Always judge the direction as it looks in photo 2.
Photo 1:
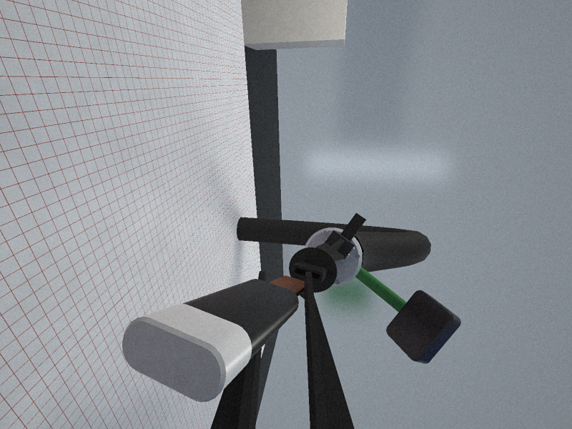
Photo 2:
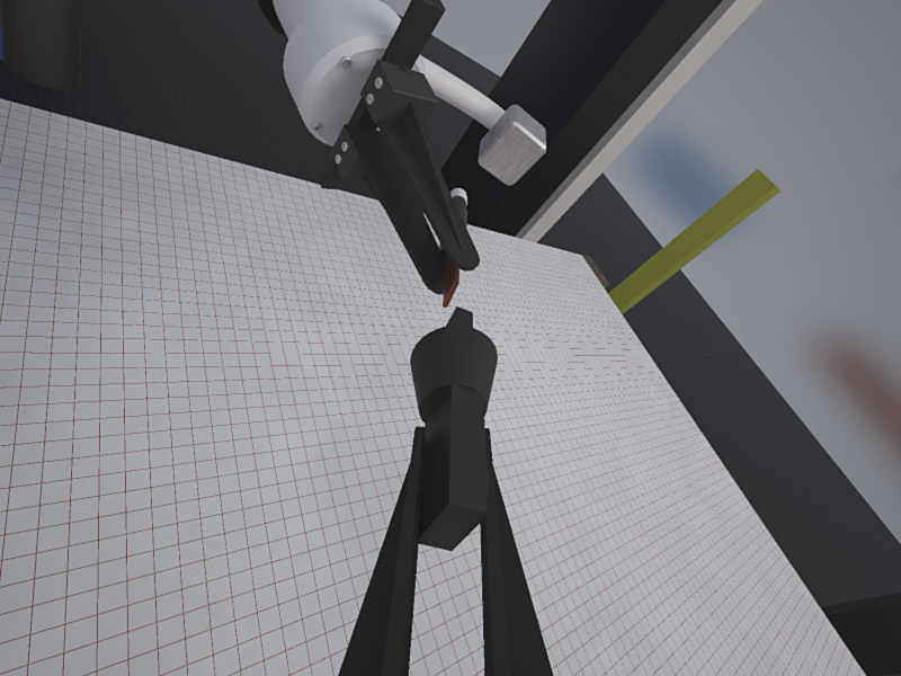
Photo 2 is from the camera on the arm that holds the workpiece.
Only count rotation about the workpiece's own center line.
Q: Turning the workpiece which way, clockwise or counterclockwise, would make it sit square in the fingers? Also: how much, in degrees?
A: counterclockwise, 23°
